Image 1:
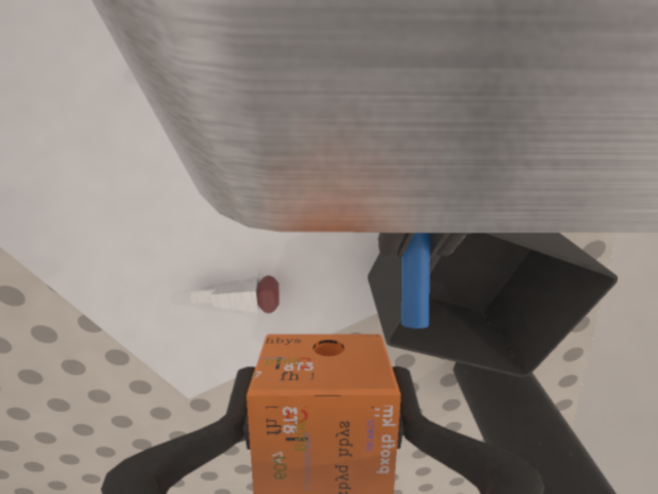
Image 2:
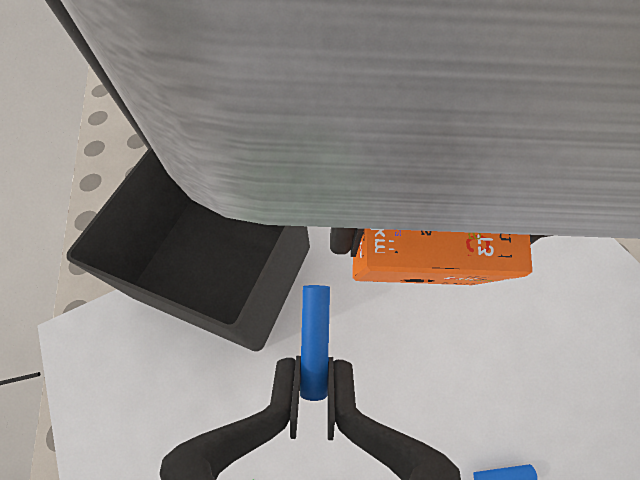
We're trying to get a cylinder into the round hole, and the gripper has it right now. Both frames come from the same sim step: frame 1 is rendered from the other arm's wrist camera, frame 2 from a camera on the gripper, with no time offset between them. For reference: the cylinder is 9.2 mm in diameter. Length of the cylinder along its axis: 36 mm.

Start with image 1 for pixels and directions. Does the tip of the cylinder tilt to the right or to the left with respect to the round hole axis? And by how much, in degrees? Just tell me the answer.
Right, 2°
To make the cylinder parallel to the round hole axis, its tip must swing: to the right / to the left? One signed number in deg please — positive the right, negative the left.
-2
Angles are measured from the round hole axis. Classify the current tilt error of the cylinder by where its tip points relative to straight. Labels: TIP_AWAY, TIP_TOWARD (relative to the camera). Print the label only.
TIP_TOWARD
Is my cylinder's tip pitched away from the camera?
No.
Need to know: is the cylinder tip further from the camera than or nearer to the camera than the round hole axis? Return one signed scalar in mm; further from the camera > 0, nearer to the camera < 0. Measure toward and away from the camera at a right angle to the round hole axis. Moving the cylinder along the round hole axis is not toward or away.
16.6
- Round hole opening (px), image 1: (328, 347)
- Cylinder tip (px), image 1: (414, 324)
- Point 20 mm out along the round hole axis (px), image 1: (328, 289)
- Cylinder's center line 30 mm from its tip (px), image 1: (415, 239)
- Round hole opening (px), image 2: (417, 280)
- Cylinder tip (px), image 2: (316, 286)
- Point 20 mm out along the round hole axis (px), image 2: (418, 348)
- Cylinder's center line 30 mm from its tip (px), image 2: (314, 375)
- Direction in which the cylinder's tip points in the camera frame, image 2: [0.03, -1.00, 0.00]
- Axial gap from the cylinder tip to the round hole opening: 2.1 mm
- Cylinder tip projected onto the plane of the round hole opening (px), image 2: (316, 280)
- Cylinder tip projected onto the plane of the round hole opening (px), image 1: (414, 329)
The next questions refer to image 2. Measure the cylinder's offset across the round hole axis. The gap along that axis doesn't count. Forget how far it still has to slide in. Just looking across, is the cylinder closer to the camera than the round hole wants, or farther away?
farther away
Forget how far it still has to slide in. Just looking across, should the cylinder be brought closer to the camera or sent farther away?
closer
